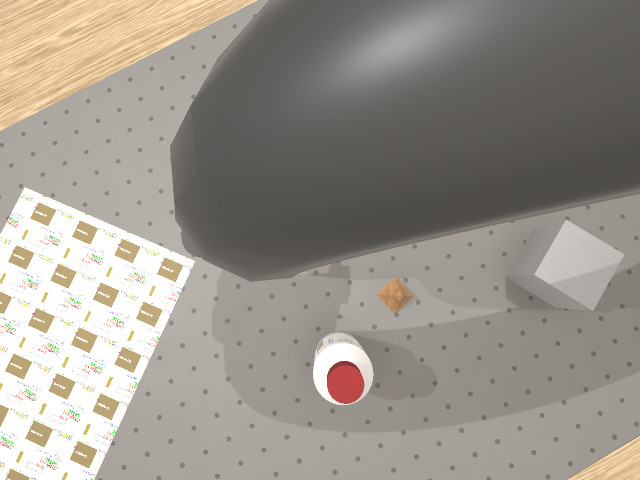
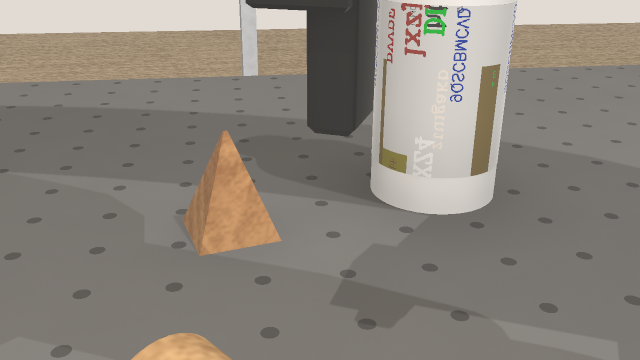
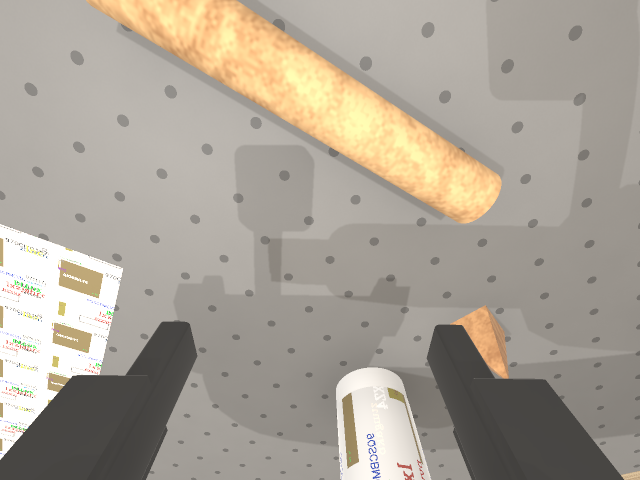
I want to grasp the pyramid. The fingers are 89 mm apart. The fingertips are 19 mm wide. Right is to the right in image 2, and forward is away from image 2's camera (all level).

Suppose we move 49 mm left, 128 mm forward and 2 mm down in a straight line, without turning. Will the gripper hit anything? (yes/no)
yes
